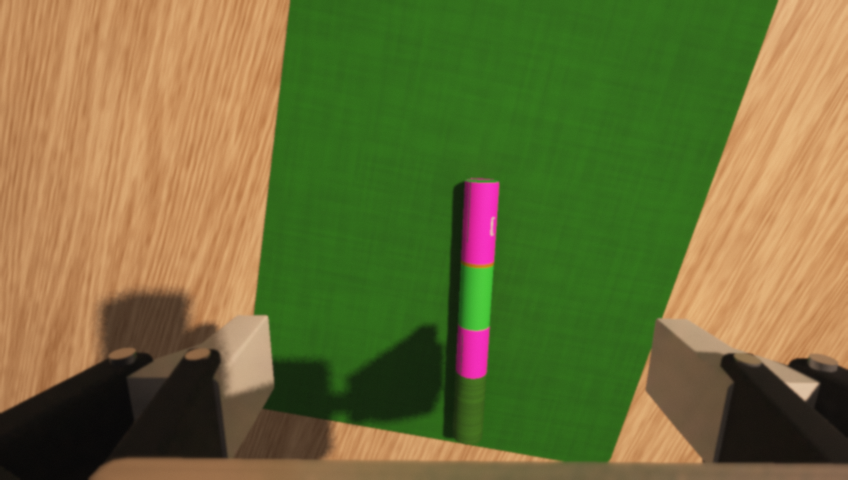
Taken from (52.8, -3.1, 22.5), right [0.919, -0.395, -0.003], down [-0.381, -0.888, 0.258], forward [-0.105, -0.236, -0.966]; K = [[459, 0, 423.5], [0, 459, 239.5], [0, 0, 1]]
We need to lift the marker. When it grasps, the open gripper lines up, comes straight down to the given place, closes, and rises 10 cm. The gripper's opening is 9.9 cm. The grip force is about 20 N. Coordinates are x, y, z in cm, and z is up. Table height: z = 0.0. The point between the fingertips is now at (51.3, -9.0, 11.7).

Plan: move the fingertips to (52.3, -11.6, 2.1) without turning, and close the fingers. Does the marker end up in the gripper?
No.

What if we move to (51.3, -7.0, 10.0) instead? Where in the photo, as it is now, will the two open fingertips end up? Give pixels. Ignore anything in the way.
(257, 267) and (603, 270)

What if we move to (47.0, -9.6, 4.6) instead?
(242, 319) and (477, 321)
